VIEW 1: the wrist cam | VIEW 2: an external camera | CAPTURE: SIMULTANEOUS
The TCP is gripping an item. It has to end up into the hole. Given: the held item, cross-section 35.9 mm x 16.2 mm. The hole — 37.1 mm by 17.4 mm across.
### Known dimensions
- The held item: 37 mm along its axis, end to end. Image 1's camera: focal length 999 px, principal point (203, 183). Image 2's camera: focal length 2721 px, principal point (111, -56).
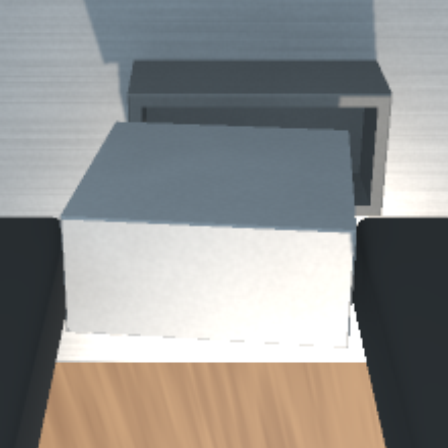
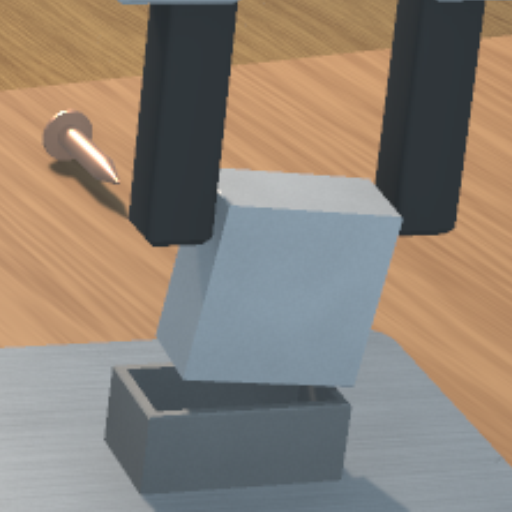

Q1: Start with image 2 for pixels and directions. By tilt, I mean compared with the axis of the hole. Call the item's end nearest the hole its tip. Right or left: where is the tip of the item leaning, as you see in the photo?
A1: left
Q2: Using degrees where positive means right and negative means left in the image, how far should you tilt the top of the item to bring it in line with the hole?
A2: -7.3°
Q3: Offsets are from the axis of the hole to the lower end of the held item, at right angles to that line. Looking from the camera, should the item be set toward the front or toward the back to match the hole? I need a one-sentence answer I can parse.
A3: It should be set toward the front.
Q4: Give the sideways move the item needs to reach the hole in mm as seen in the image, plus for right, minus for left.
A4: -4 mm
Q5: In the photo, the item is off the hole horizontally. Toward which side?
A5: The right side
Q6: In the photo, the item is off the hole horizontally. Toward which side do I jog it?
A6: The left side
